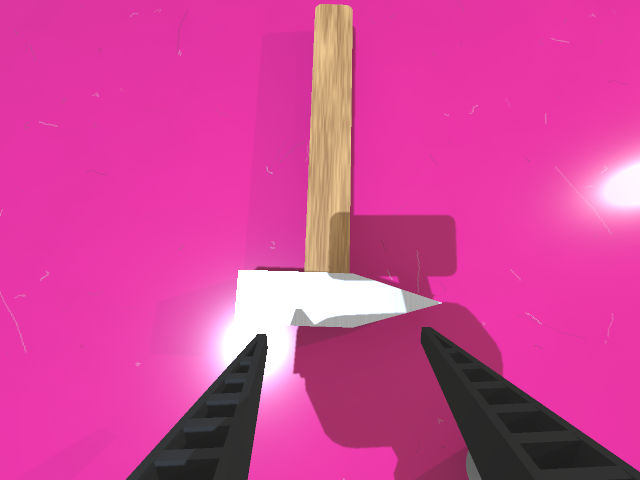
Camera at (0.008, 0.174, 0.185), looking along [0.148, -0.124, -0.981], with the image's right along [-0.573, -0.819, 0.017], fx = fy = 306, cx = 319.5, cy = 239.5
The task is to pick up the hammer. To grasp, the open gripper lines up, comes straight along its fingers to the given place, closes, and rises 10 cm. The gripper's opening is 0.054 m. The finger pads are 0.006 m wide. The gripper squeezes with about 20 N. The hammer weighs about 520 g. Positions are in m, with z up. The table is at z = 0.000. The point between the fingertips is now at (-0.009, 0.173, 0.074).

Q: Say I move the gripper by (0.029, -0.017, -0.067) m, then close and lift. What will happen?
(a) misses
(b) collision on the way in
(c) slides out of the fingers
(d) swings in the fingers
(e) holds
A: b
